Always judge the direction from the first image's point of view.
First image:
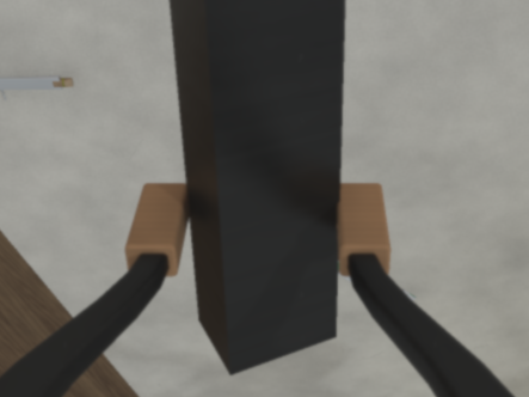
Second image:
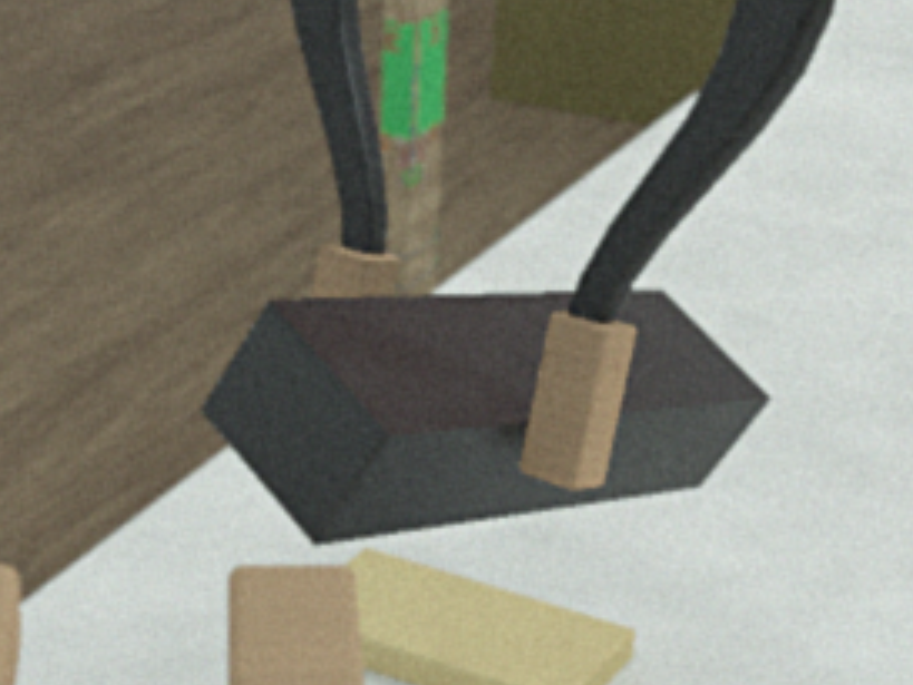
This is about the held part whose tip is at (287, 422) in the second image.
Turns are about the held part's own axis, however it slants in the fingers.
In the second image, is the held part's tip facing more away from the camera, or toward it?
toward
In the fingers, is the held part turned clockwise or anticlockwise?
anticlockwise
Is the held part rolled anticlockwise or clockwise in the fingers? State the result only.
anticlockwise
